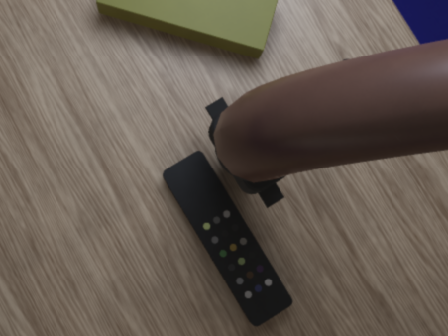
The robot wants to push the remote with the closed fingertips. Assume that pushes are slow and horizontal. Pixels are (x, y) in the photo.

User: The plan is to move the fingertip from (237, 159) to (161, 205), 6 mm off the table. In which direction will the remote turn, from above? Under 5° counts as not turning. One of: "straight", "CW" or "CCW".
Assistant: CCW
